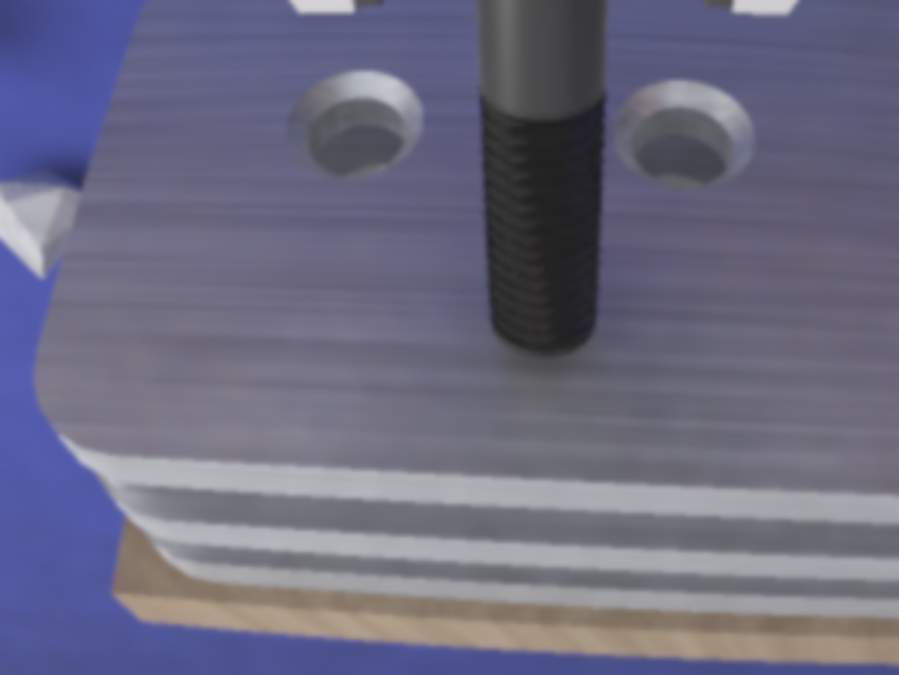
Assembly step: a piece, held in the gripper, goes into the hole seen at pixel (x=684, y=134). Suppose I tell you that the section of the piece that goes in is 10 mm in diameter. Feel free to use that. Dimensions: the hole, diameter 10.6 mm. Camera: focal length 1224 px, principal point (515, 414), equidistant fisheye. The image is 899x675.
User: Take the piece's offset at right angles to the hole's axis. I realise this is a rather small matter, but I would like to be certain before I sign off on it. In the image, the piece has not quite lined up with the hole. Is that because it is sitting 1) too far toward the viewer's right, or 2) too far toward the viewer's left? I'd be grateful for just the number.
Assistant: 2

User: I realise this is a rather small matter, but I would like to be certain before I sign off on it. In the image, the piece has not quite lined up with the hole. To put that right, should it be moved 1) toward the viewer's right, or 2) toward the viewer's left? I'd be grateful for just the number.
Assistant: 1

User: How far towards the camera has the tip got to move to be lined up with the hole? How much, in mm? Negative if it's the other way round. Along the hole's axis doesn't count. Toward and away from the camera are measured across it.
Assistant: -24.0

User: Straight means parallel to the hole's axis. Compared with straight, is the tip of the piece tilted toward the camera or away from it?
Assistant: The tip is tilted 16° toward the camera.

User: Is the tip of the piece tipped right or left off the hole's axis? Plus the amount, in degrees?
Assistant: 1 degree right

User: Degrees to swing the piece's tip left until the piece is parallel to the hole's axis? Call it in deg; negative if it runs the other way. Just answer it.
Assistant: 1

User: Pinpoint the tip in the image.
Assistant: (543, 322)

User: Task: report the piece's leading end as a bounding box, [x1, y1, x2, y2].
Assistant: [490, 287, 595, 360]

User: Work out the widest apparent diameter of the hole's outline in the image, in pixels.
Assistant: 103

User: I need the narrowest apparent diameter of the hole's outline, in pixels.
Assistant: 79

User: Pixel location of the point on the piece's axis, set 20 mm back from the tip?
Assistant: (542, 142)

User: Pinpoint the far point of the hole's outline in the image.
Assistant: (684, 95)

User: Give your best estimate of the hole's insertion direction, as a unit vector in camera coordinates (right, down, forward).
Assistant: [0.04, 0.43, 0.90]

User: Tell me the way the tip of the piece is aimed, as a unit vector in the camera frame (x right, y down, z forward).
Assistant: [0.02, 0.67, 0.75]

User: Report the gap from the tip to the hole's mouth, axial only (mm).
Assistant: 1.4

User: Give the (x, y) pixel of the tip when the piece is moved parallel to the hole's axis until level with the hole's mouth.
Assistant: (543, 330)
